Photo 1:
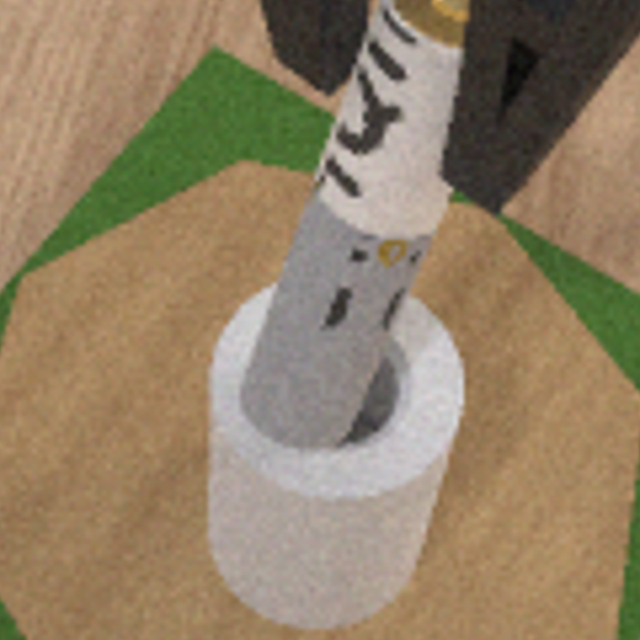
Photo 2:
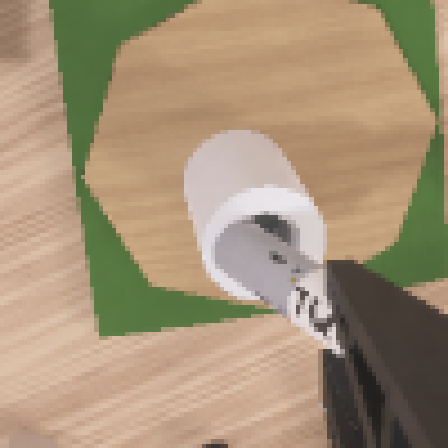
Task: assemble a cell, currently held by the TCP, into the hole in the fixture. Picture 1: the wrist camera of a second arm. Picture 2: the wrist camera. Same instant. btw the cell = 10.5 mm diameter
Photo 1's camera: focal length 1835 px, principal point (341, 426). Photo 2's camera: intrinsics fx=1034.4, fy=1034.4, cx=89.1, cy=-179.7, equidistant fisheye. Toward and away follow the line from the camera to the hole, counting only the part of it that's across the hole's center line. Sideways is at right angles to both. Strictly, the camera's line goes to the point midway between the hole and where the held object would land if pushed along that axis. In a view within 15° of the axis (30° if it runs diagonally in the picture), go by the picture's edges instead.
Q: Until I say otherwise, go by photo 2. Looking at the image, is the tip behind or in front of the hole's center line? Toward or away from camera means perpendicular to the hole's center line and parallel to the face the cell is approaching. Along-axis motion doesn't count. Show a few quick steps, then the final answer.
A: Photo 2: tip at (237, 246), hole at (264, 244)
Photo 1: tip at (295, 407), hole at (337, 381)
Let g be the gap along the axis, d the offset away from photo 2's camera, and s the offset to the right in photo 2
s ≈ -4.7 mm
In photo 2 it looks -1.6 mm out along the axis: 0.43 g + 0.9 d + 0.03 s = -1.6
In photo 1 it looks -2.9 mm out along the axis: 0.45 g - 0.18 d + 0.87 s = -2.9
Solving: g = 1.7 mm, d = -2.4 mm
Final answer: in front

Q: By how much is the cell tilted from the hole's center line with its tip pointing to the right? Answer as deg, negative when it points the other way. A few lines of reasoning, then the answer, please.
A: Tip at (237, 246)
20 mm back along its center line: (295, 286)
If it were straight, that would be at (254, 294)
The difference has a component of 41.6 px to the right
At about 6.13 px/mm, that's 41.6 / 6.13 = 6.8 mm
Its tail end leans asin(6.8 / 20) = 20° that way, so its tip points to the left
Final answer: -20
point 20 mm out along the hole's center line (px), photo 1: (354, 271)
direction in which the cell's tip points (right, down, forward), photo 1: [-0.28, 0.65, 0.71]
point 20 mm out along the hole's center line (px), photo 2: (284, 291)
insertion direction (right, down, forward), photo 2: [-0.01, 0.00, 1.00]
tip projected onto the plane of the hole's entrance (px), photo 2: (235, 242)
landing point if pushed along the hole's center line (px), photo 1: (294, 416)

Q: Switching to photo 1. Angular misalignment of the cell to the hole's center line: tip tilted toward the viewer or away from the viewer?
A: toward

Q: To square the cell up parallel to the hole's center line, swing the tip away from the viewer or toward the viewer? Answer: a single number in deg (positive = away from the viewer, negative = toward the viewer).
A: 18

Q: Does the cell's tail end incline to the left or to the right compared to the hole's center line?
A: right
